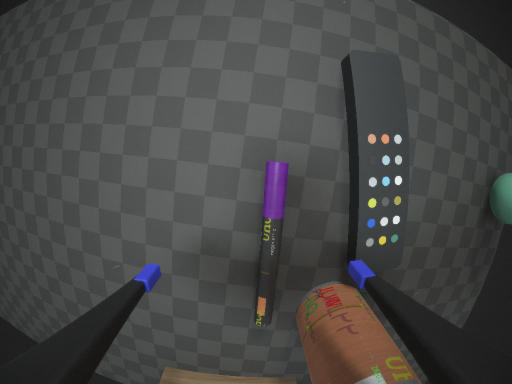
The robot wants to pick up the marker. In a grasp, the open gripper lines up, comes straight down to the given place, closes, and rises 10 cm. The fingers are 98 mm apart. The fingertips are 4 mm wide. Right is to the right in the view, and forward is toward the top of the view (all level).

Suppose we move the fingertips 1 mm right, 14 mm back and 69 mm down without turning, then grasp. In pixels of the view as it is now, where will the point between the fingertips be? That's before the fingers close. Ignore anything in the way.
(254, 245)

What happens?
It's held firmly, and lifts cleanly.
